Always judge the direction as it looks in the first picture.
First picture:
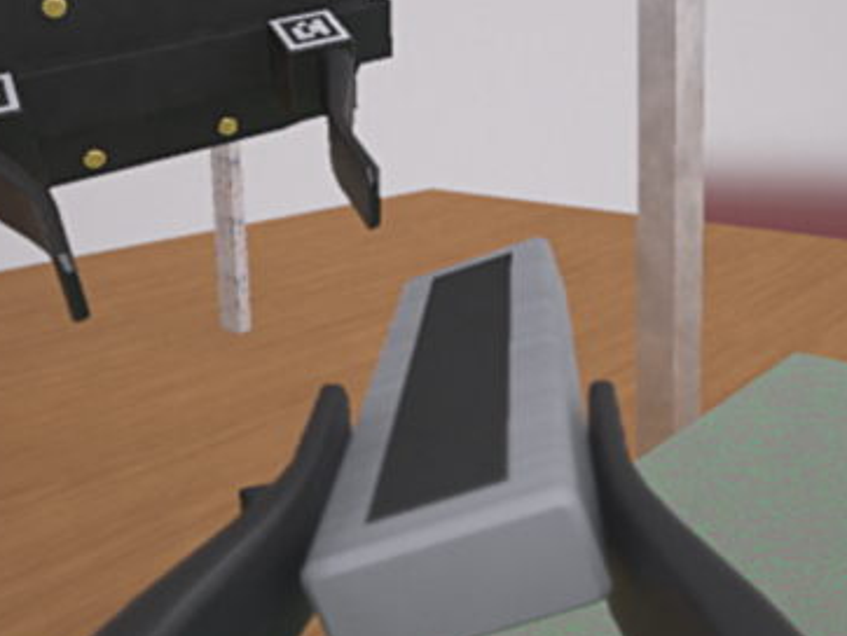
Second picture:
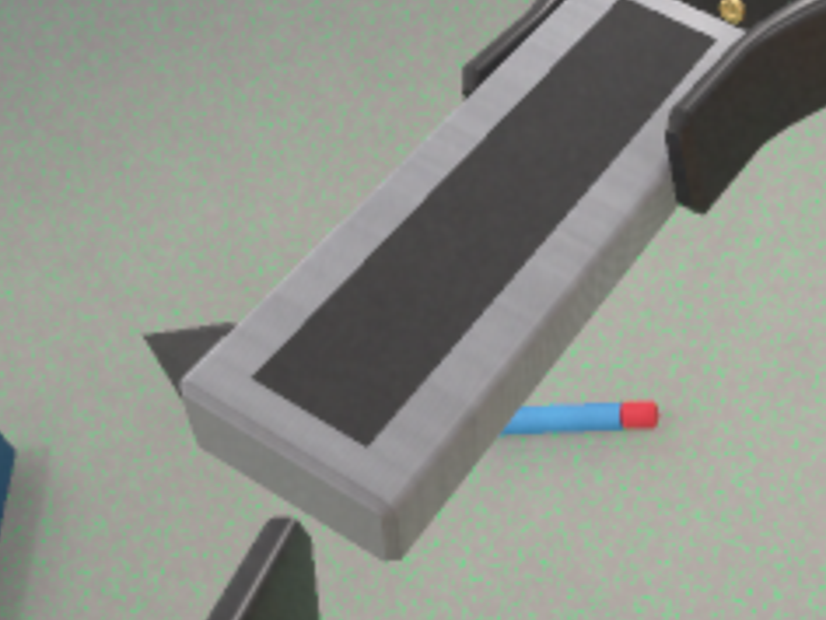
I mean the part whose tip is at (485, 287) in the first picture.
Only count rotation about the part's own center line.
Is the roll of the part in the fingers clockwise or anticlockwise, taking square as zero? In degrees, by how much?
18° anticlockwise
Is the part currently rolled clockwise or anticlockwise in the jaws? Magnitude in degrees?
18° anticlockwise
